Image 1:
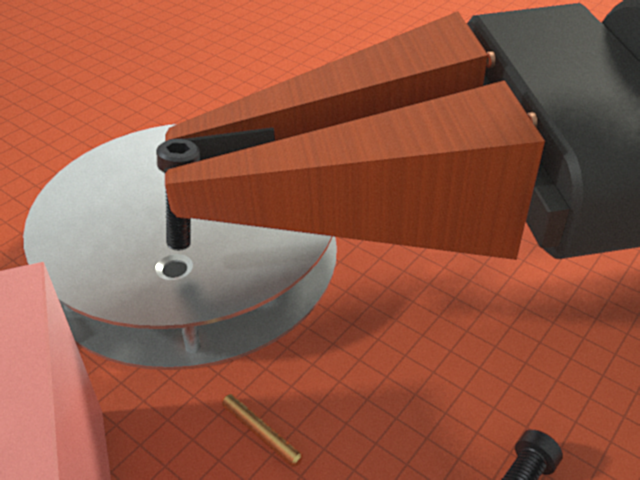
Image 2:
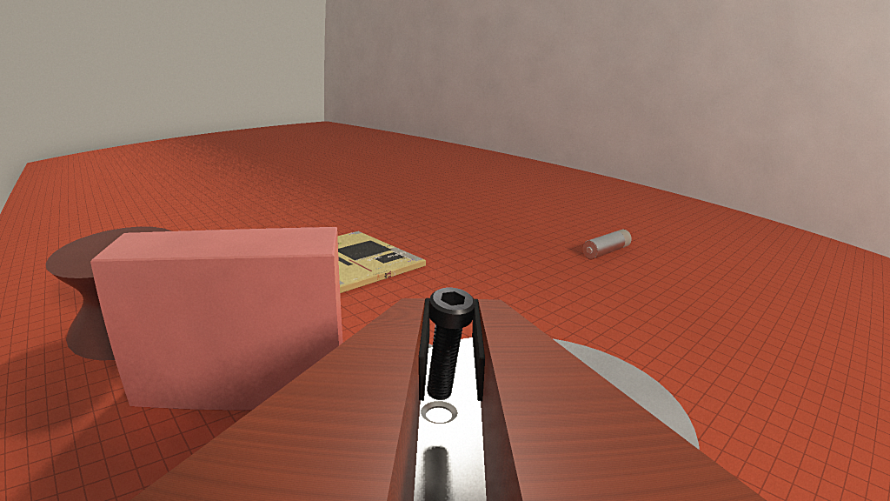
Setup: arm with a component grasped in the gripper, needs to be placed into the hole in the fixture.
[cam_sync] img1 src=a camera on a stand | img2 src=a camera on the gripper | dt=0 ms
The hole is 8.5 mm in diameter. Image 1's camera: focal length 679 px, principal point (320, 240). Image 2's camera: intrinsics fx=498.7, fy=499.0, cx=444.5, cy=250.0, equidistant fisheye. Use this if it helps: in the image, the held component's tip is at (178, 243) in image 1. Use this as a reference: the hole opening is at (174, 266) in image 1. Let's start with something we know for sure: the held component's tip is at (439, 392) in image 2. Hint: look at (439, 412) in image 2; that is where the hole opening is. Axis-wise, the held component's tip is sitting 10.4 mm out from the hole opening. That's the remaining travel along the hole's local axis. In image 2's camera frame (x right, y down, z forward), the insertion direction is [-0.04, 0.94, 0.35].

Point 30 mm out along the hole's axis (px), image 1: (159, 196)
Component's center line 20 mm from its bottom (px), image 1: (178, 191)
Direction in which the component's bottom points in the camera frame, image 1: [-0.12, 0.79, 0.60]
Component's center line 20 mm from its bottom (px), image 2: (446, 342)
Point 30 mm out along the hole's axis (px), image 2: (442, 333)
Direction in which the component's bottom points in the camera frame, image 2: [-0.11, 0.87, 0.47]
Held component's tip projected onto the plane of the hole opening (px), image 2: (438, 417)
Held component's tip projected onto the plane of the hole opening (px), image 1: (183, 266)
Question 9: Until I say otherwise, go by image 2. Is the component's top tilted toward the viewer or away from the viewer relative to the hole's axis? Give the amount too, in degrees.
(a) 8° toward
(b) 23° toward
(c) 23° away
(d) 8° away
a
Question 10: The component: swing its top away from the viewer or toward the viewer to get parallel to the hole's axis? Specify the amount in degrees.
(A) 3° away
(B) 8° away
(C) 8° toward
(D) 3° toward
B
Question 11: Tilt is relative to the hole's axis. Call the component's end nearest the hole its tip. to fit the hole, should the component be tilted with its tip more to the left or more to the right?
right
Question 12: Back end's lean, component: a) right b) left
a
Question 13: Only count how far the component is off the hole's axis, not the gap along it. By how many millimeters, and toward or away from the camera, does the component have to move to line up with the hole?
3 mm away from the camera.
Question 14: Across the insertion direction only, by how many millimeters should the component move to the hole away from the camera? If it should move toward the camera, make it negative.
+3 mm
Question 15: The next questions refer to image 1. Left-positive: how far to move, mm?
3 mm
